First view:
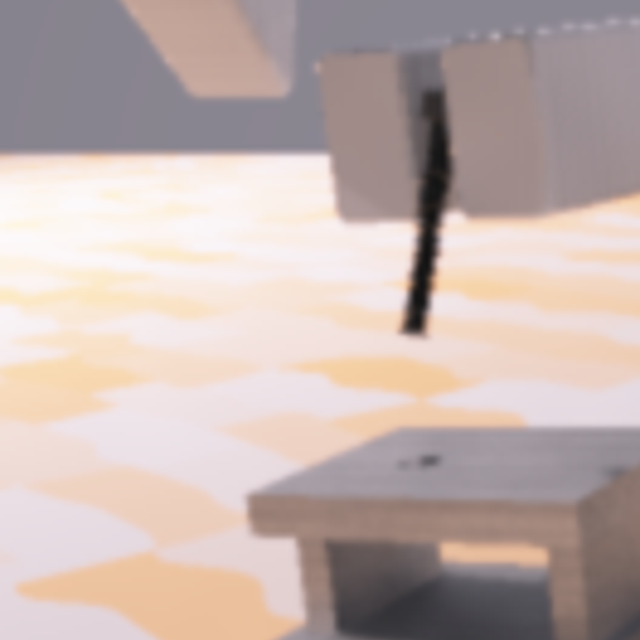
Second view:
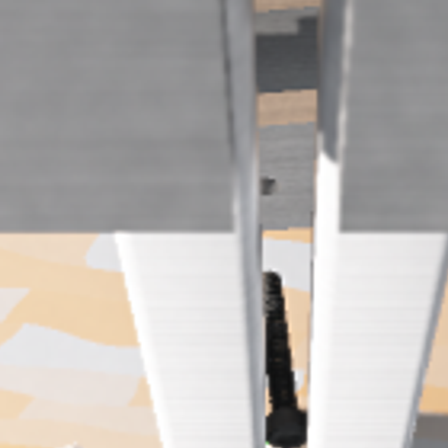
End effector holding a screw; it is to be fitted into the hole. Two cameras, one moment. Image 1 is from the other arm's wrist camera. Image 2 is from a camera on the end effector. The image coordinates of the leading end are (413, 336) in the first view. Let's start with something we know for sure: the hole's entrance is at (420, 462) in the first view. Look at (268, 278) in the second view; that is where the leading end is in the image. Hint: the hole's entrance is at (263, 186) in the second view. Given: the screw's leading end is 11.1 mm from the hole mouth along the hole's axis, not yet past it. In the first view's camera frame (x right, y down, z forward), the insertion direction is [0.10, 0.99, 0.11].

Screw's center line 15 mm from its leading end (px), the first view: (439, 164)
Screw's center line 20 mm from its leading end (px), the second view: (287, 429)
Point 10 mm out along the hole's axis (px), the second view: (262, 270)
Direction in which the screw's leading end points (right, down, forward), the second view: [-0.10, -0.87, 0.48]
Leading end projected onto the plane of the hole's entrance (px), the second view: (268, 185)
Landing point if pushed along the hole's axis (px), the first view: (427, 461)
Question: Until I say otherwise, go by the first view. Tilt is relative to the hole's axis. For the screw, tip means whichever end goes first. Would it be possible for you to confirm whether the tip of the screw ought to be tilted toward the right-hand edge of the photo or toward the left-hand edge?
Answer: It ought to be tilted toward the right-hand edge.
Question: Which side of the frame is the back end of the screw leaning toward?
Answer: Right
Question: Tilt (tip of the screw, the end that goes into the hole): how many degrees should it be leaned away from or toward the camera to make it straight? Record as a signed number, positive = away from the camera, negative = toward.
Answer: 8°
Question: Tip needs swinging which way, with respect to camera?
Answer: Away from the camera.
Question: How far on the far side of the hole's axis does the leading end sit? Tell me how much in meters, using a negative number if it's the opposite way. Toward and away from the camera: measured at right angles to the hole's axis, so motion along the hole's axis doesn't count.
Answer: -0.0002
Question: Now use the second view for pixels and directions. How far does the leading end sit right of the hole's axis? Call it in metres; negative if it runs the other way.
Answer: 0.0006
